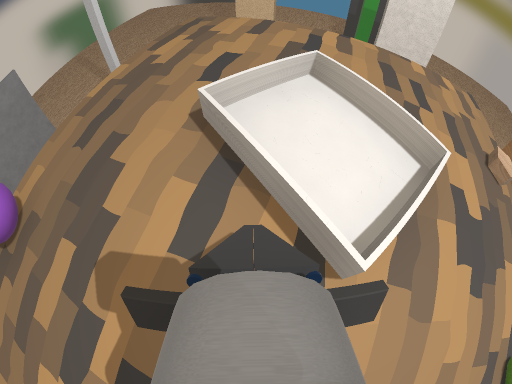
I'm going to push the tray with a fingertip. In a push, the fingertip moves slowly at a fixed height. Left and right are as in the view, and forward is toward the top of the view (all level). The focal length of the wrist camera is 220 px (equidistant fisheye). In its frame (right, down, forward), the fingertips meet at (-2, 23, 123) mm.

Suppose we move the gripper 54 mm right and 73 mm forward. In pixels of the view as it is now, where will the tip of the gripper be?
(324, 137)

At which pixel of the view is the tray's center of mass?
(330, 133)

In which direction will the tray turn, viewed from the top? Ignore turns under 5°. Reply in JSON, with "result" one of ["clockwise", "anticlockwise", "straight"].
{"result": "straight"}
